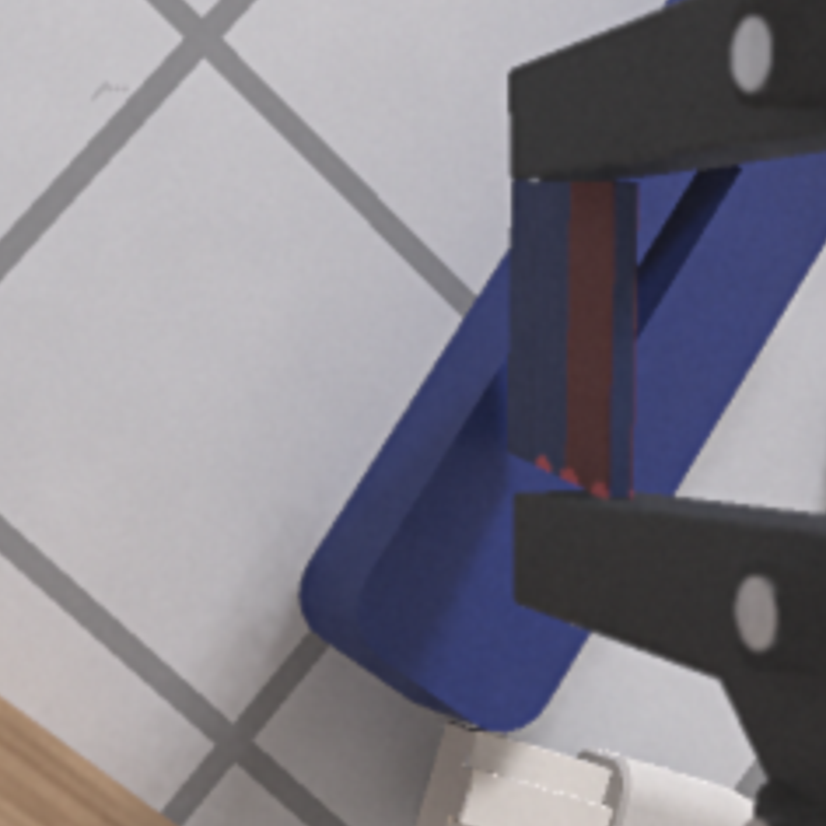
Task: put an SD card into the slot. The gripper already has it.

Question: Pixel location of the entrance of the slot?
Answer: (658, 269)
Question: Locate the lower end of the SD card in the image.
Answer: (519, 316)
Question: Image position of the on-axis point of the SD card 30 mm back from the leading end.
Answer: (615, 339)
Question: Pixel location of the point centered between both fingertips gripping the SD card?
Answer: (564, 335)
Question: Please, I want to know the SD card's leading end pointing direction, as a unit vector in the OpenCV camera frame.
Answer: [-0.19, -0.08, 0.98]
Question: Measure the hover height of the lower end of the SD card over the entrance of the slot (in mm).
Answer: 2 mm
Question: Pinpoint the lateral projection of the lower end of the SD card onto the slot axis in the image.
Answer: (668, 268)
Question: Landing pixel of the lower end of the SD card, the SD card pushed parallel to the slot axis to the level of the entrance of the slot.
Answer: (510, 317)
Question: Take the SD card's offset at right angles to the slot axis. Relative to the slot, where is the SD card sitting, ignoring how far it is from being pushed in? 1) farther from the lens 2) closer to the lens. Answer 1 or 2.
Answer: 2
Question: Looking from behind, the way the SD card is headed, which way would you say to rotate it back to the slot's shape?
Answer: Clockwise.
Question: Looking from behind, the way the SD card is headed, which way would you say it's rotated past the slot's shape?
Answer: Counterclockwise.
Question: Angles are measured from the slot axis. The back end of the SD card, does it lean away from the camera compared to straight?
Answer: No
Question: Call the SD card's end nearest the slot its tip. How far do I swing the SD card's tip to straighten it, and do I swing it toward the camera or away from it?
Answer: 12°, toward the camera
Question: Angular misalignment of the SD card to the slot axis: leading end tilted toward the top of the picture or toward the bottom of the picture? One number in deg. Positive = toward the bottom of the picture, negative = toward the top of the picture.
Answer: -3
